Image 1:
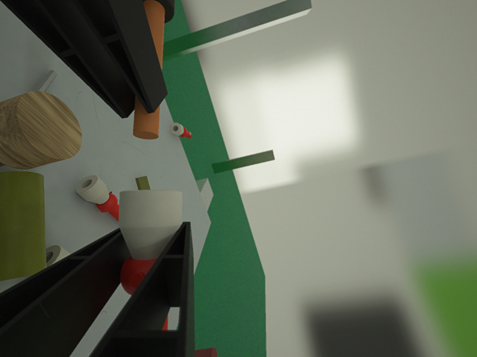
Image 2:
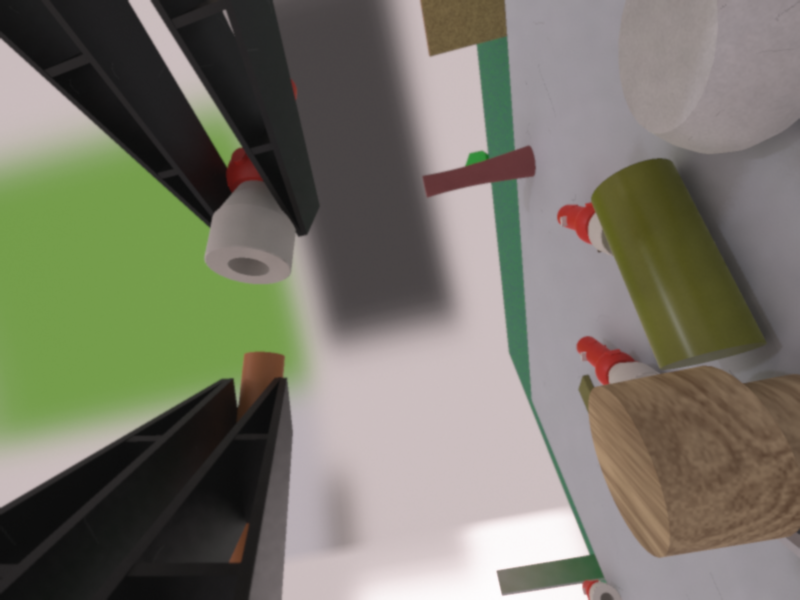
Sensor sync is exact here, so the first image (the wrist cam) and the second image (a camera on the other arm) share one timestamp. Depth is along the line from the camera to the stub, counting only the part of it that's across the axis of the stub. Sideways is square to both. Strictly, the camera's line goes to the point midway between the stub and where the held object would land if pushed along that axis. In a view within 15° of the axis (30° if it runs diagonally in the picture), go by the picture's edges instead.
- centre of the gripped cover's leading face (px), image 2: (248, 267)
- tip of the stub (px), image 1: (145, 135)
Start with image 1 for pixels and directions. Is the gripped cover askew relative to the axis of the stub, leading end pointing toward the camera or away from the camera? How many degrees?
toward, 3 deg
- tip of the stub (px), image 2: (264, 355)
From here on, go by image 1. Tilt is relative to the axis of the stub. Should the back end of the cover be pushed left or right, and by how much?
Left, 2°
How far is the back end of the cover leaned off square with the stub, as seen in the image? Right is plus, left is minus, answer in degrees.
2°
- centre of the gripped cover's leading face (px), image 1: (152, 191)
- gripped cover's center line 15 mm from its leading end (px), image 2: (256, 217)
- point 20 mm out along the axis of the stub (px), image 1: (142, 186)
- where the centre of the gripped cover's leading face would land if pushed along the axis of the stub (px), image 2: (238, 354)
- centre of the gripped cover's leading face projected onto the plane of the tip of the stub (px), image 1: (155, 132)
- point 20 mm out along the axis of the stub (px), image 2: (272, 278)
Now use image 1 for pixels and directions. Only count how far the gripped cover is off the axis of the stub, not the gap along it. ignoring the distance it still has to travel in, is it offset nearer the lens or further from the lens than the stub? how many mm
nearer the lens, 4.9 mm
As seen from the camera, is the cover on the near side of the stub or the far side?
near
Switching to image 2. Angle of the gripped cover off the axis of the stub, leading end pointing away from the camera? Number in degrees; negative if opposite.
-3
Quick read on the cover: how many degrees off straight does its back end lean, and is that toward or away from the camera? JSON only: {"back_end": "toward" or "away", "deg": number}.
{"back_end": "away", "deg": 3}
